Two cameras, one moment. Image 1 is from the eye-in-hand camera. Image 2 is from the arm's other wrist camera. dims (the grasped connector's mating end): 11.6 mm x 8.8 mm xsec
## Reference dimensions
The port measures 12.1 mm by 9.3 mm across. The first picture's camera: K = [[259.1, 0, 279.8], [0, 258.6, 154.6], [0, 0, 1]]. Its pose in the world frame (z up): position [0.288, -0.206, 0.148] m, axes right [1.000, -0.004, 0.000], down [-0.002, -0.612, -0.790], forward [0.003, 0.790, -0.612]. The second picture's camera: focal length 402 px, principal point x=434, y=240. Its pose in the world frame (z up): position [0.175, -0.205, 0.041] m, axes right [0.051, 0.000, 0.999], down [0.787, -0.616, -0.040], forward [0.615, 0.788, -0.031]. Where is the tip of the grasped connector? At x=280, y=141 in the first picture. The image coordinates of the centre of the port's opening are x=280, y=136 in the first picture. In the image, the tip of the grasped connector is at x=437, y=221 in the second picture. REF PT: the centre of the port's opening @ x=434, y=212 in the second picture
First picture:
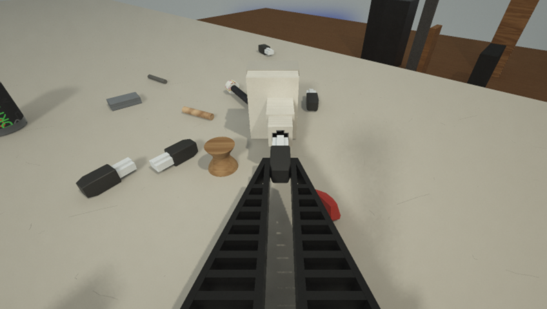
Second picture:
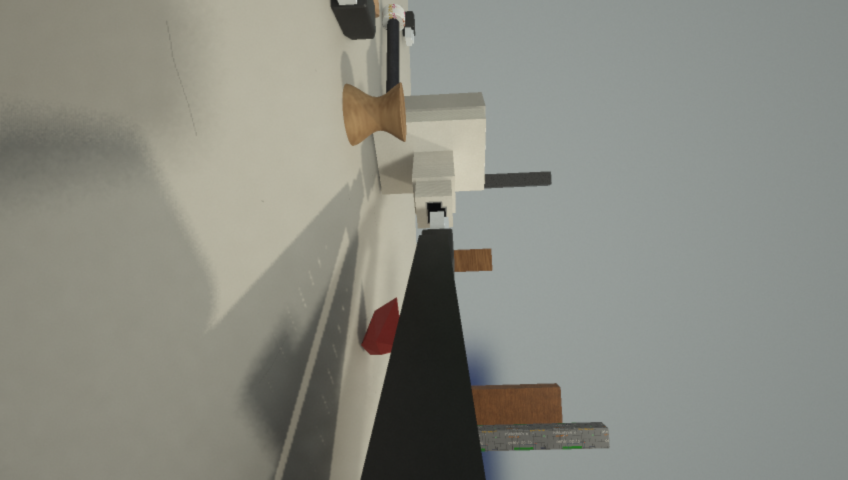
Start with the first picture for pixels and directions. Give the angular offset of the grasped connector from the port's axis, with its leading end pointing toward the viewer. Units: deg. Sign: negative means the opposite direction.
0
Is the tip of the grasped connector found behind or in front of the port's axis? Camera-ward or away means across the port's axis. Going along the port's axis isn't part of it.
In front
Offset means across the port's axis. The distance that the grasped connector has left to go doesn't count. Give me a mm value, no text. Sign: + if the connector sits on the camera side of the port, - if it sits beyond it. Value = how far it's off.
1.5
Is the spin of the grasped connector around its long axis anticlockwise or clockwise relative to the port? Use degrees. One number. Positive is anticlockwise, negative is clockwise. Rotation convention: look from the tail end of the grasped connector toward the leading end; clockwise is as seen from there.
0
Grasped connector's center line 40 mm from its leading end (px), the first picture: x=280, y=176
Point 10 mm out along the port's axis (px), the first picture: x=280, y=144
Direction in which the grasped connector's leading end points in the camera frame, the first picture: [0.00, -0.61, 0.79]
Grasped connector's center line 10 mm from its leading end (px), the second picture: x=437, y=233
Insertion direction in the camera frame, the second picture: [0.00, -0.62, 0.79]
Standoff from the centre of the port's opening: 7.7 mm
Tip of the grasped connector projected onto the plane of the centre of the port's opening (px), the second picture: x=437, y=212
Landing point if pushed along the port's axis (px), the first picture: x=280, y=135
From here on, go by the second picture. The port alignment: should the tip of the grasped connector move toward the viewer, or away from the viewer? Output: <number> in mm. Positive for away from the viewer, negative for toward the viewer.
0.1
